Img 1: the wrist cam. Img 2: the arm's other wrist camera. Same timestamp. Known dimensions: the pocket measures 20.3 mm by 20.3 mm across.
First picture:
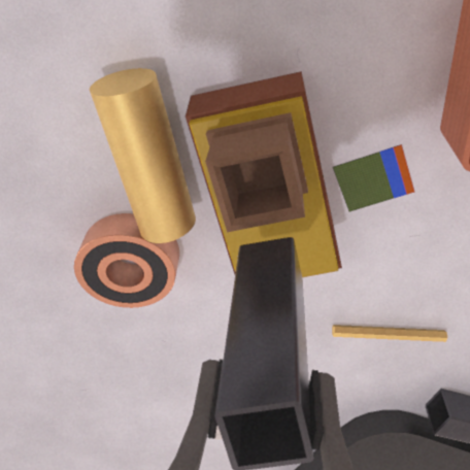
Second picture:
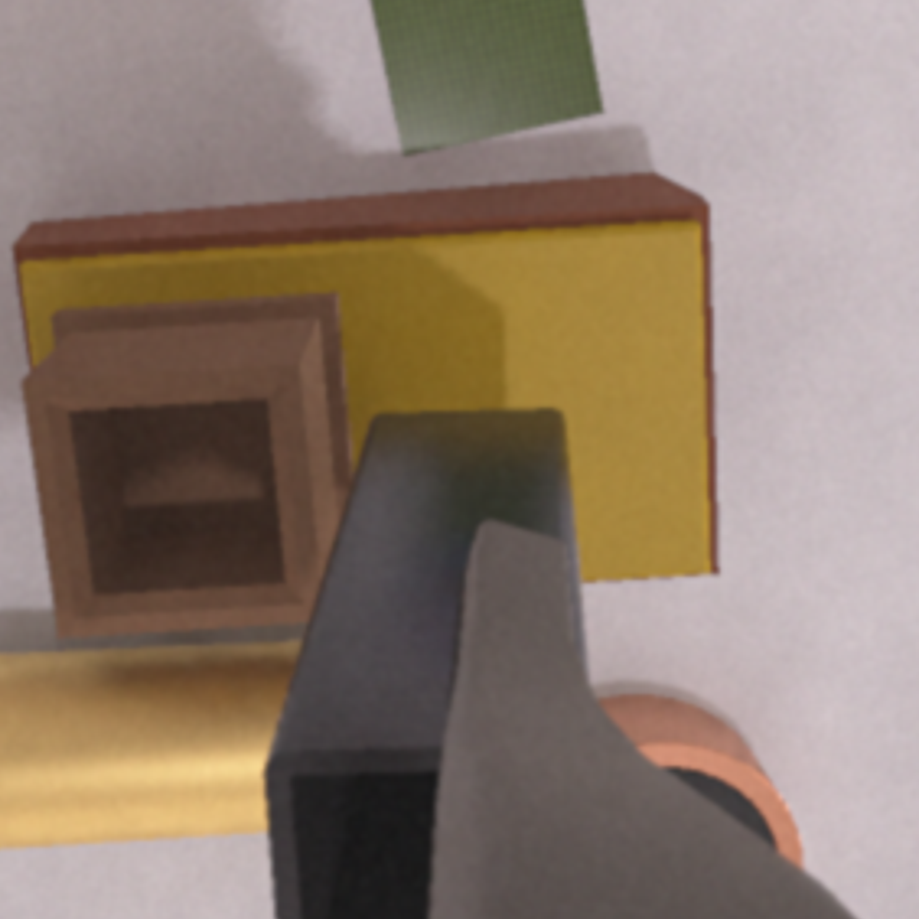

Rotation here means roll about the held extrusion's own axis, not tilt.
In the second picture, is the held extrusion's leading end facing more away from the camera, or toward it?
Away
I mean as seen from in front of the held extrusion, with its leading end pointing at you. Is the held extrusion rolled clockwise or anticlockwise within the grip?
Clockwise
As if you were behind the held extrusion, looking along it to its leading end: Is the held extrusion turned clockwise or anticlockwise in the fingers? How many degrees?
19 deg anticlockwise
